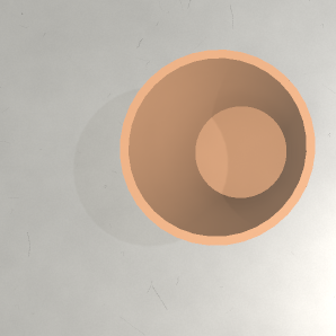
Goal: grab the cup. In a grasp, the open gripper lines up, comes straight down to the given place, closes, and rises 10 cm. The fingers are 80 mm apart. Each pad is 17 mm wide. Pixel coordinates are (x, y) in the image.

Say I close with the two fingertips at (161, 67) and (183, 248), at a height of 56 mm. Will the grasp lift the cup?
Yes
